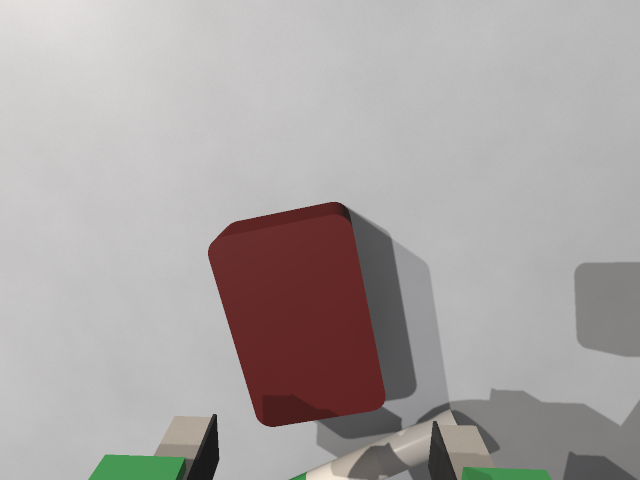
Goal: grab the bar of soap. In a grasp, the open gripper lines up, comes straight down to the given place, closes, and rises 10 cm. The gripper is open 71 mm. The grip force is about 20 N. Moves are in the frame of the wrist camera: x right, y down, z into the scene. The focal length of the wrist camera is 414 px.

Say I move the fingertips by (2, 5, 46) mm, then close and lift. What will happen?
It slips out as the fingers close.
